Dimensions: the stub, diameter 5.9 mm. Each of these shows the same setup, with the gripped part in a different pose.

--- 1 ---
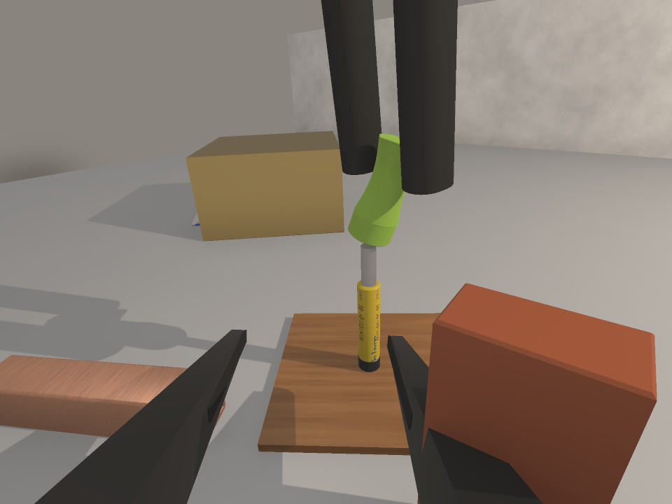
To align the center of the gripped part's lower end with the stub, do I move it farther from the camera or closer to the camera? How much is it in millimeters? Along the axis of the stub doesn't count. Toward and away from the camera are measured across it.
0 mm
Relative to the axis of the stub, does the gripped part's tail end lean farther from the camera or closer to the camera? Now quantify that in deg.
3.9° closer
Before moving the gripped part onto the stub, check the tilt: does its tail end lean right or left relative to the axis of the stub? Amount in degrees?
19.0° right
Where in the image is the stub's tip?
(368,245)
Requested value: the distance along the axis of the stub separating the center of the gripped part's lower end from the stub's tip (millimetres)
4

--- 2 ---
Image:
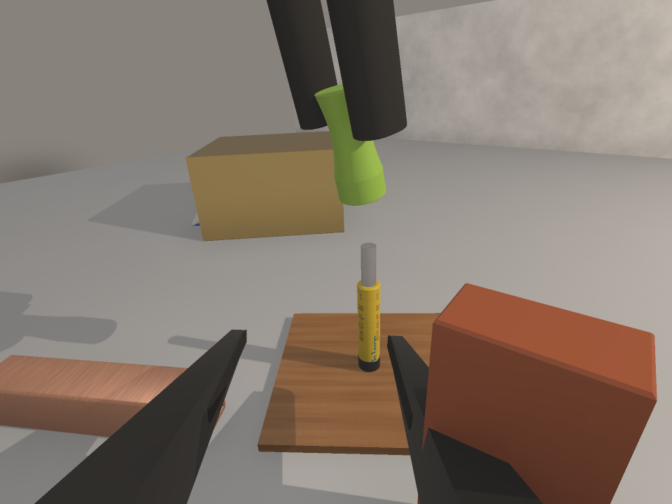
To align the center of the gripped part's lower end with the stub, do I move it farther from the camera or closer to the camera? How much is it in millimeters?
2 mm farther
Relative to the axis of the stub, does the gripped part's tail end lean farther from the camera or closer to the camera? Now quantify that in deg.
8.2° closer
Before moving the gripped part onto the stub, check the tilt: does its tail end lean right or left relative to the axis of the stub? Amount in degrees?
9.5° left
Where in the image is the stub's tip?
(368,245)
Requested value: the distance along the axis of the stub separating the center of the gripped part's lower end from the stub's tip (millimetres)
20

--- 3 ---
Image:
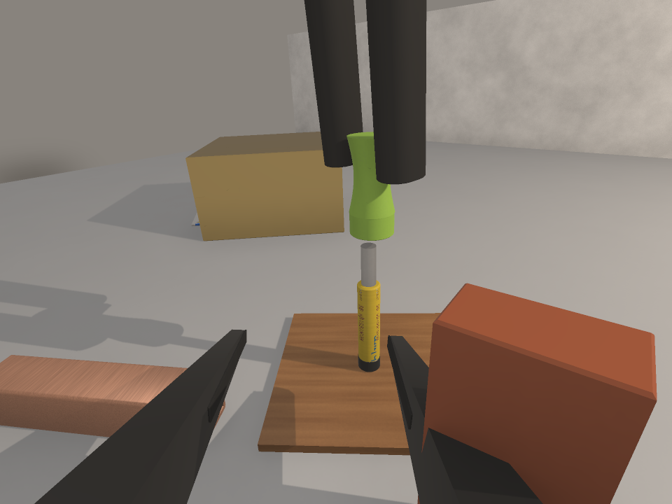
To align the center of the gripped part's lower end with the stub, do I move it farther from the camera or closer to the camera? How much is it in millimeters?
2 mm closer
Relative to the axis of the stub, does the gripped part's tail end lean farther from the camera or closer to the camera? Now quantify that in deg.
0.0°
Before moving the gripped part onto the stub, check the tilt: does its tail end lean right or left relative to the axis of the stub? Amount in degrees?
0.0°
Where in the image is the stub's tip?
(368,245)
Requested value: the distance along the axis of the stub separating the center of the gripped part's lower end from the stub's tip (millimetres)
5

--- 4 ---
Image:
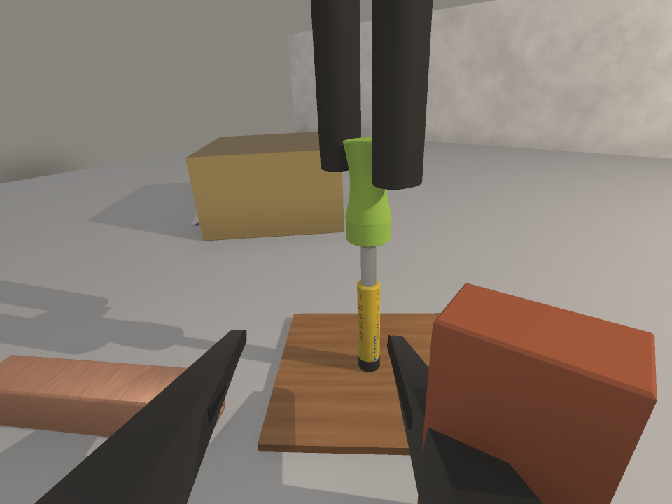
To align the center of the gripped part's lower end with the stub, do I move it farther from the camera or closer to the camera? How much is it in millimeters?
0 mm
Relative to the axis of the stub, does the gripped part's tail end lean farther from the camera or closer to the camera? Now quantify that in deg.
0.0°
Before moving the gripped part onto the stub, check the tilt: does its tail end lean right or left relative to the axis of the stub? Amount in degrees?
0.0°
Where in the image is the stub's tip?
(368,245)
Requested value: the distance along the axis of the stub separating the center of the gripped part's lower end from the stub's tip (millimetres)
3

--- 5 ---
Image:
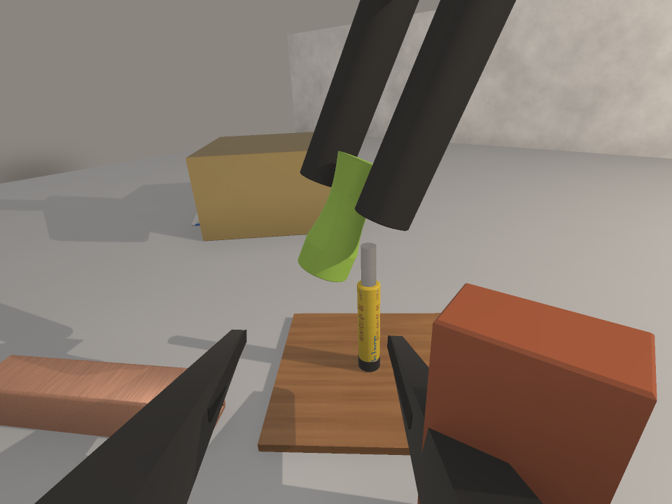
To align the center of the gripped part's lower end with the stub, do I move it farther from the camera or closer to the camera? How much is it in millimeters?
25 mm farther
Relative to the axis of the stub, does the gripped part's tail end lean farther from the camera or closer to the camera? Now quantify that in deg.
6.8° farther
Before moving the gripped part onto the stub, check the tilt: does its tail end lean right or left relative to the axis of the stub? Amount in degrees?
23.6° right
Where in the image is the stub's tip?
(368,245)
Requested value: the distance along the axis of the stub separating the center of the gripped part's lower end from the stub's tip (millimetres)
3

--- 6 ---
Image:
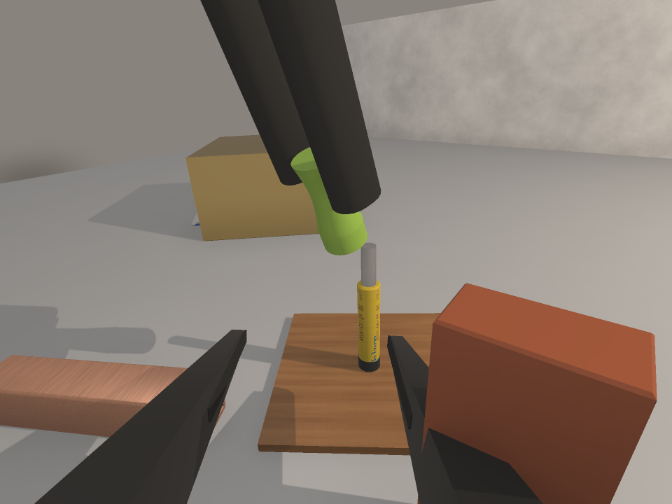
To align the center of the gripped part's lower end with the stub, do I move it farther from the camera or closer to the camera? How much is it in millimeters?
1 mm farther
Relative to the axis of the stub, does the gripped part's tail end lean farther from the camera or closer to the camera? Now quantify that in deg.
16.1° closer
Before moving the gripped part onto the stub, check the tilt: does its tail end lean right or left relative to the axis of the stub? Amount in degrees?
13.1° left
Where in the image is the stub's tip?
(368,245)
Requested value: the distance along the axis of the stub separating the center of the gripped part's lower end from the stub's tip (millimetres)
3

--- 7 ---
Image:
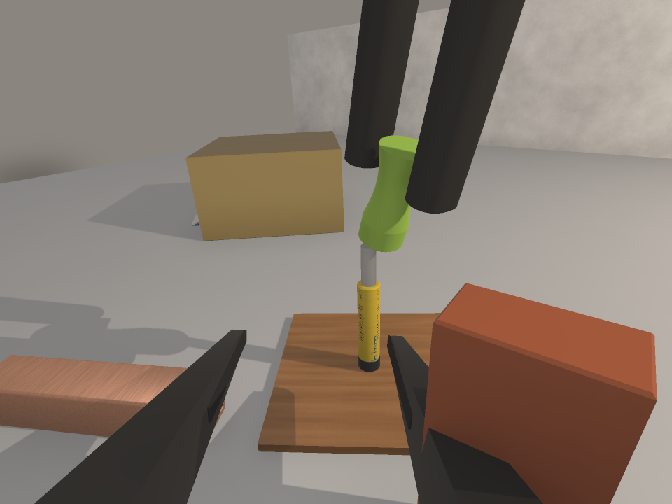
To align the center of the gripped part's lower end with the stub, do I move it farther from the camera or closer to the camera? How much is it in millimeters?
3 mm farther
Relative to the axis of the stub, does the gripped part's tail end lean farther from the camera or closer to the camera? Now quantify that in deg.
14.7° closer
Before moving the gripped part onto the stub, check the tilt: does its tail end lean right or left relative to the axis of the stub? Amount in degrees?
12.0° right
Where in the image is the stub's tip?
(368,245)
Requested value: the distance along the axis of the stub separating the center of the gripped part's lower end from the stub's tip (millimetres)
4
